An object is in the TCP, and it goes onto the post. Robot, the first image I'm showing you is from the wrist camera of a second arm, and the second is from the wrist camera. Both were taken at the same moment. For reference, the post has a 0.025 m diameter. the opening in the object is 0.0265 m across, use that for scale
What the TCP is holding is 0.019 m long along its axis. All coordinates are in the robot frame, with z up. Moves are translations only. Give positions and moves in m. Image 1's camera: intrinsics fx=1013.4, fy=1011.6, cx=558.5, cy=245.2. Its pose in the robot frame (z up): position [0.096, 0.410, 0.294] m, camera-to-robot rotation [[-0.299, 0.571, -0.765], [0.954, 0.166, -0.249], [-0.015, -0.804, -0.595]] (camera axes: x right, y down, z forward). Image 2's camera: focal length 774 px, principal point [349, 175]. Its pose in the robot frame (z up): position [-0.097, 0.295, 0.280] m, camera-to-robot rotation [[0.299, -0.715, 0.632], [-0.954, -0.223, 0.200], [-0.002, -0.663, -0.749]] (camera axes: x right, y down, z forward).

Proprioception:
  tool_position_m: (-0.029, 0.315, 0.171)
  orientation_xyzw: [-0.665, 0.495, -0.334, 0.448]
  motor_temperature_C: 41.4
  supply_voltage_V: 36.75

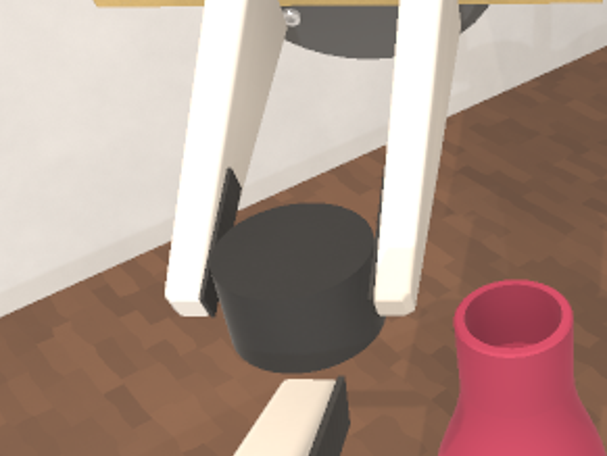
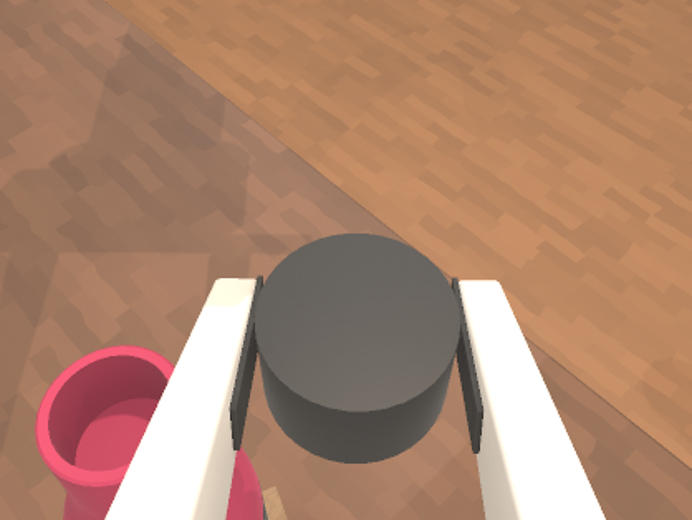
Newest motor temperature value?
41.4 C

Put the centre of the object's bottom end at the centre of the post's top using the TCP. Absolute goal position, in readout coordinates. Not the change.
(-0.046, 0.353, 0.168)
